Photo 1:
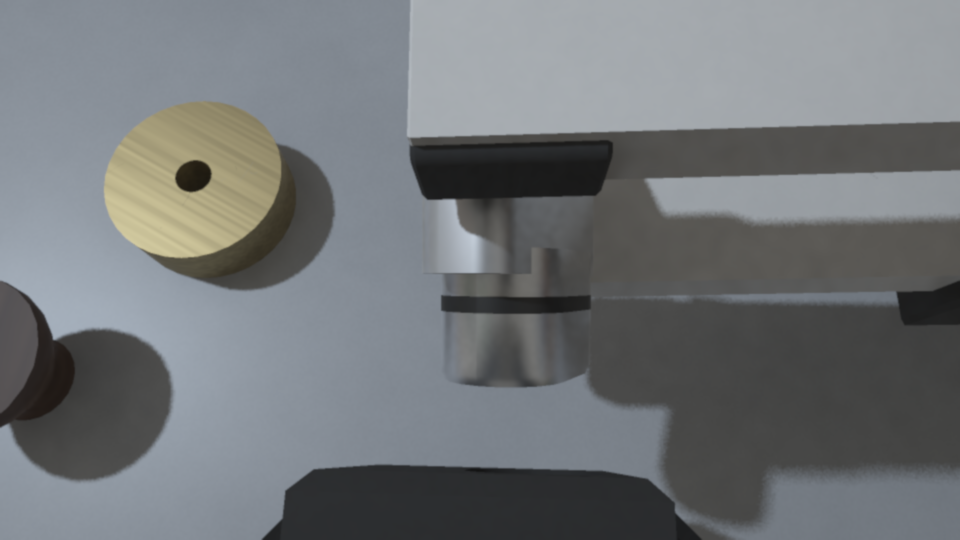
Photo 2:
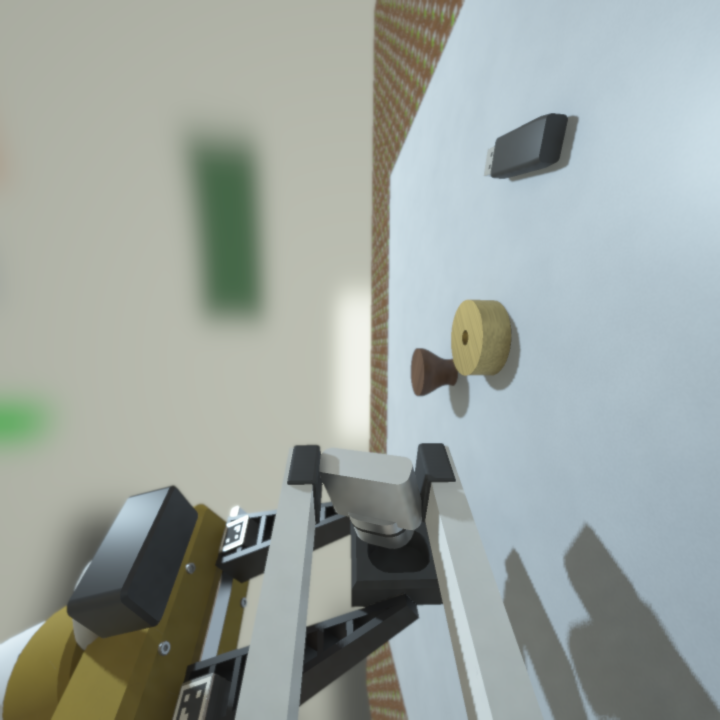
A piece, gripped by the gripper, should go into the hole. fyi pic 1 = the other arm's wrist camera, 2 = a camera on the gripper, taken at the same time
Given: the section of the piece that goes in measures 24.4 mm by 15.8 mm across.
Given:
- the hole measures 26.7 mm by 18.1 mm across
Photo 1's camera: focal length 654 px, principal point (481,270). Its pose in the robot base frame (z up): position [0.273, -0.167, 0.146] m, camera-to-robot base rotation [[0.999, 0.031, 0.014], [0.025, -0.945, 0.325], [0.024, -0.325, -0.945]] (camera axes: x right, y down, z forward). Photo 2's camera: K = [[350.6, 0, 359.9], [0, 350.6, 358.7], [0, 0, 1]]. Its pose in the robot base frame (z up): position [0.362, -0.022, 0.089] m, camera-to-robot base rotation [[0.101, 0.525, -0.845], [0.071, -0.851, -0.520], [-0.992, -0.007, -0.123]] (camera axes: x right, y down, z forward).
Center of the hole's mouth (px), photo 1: (533,471)
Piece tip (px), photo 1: (518,373)
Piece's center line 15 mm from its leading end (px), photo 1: (519,258)
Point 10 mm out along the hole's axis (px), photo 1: (534,395)
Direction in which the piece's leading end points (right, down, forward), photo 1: [-0.01, 1.00, -0.02]
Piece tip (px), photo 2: (384,527)
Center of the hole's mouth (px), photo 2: (399,550)
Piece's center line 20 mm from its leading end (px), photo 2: (373,496)
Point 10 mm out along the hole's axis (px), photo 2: (400,535)
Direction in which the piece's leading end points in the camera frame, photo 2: [0.24, 0.82, 0.51]
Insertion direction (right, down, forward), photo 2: [-0.01, 0.85, 0.53]
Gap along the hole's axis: 12.2 mm
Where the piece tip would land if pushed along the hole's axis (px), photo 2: (383,545)
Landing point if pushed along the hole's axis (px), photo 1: (517,472)
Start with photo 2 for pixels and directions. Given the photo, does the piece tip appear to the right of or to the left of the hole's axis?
Left
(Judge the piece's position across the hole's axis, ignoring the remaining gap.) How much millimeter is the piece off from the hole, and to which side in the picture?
6.8 mm to the left
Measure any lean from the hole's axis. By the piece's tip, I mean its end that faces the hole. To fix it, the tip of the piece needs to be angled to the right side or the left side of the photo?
It needs to be angled to the left side.
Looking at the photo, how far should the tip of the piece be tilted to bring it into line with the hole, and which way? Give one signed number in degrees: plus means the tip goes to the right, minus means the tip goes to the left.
-14.5°
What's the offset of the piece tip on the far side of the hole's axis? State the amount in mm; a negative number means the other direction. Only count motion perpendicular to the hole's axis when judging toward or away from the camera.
+0.9
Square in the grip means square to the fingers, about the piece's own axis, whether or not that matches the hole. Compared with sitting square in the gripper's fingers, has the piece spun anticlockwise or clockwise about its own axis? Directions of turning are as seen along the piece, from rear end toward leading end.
Clockwise
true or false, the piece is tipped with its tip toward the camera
false
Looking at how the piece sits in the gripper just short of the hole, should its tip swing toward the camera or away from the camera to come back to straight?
Its tip should swing 2.7° toward the camera.
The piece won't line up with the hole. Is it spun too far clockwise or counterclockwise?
It's spun 23.3° too far clockwise.
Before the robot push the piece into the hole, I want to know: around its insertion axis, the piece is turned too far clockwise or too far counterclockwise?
Too far clockwise
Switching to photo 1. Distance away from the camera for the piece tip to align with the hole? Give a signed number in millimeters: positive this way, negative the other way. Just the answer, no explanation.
+6.5
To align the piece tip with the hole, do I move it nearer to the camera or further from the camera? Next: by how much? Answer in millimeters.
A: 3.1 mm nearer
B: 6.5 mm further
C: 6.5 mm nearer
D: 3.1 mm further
B
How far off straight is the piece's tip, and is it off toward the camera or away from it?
14.7°, away from the camera
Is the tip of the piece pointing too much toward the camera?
No
